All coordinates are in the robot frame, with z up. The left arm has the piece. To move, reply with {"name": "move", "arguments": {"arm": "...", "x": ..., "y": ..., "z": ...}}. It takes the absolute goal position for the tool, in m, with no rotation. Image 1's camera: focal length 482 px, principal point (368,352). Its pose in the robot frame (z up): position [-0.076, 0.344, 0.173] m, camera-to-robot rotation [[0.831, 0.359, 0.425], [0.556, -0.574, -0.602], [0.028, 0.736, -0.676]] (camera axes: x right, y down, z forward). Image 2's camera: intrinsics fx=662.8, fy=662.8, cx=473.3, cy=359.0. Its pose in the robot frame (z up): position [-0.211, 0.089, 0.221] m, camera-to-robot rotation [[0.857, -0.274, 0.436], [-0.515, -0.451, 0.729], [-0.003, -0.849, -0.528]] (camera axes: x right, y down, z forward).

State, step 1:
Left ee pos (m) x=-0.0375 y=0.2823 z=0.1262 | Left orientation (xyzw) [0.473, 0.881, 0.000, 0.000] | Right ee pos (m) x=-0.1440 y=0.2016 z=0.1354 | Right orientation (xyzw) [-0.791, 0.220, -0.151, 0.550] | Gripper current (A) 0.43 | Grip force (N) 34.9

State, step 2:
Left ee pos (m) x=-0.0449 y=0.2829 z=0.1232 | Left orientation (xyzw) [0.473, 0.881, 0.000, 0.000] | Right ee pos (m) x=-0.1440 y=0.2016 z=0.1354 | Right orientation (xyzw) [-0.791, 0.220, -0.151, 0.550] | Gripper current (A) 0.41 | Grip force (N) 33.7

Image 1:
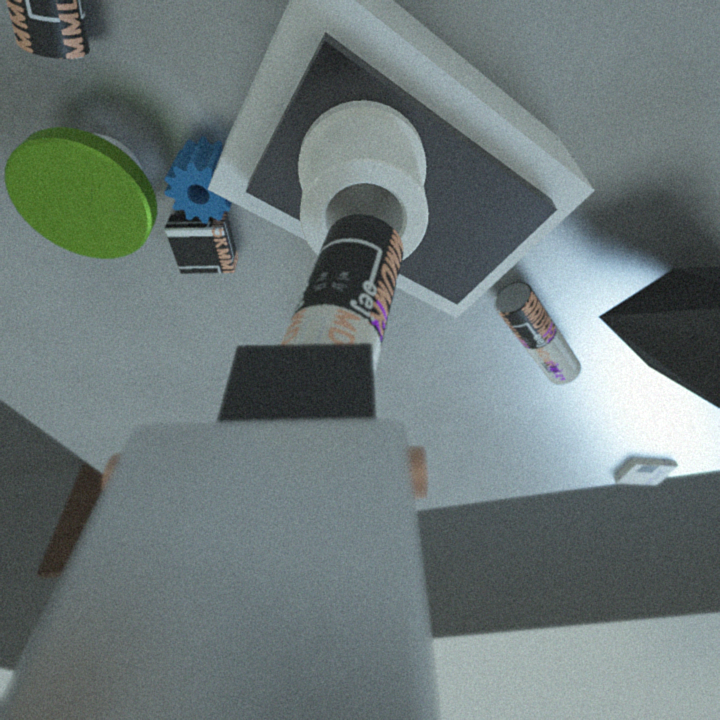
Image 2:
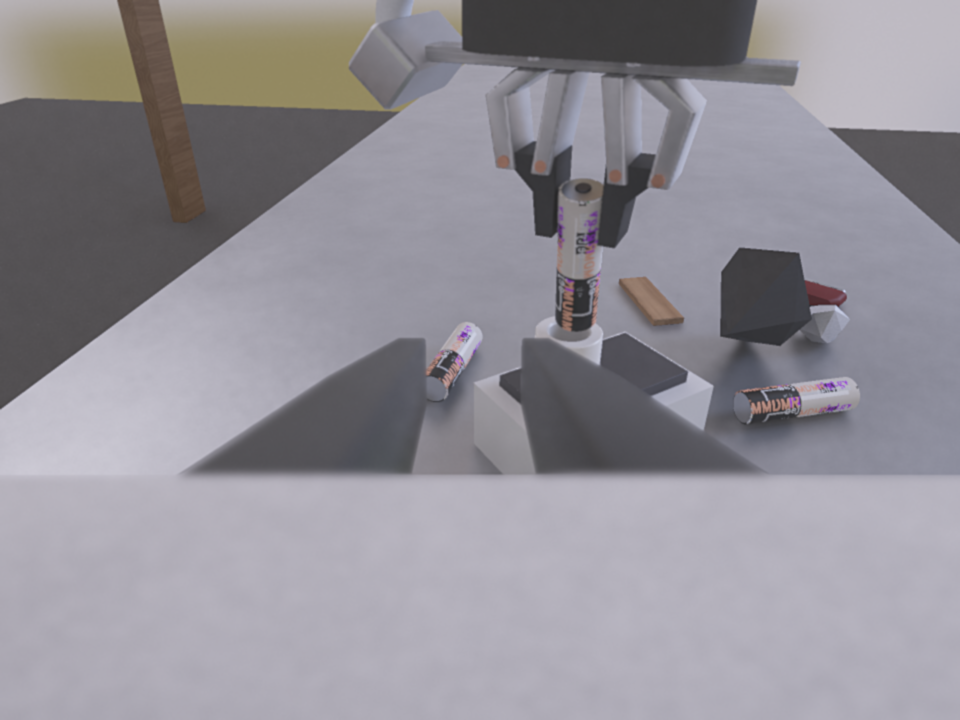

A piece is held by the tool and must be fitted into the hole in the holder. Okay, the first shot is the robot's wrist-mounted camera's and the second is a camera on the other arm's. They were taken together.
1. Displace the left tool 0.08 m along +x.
{"name": "move", "arguments": {"arm": "left", "x": 0.0351, "y": 0.2829, "z": 0.1232}}
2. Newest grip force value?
33.7 N
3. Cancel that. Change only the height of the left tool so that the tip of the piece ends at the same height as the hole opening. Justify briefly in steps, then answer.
Now at x=-0.0449 y=0.2829 z=0.1232
Move by x=0.0000 y=0.0000 z=-0.0068
x: -0.0449 + 0.0000 = -0.0449
y: 0.2829 + 0.0000 = 0.2829
z: 0.1232 - 0.0068 = 0.1164
So: {"name": "move", "arguments": {"arm": "left", "x": -0.0449, "y": 0.2829, "z": 0.1164}}
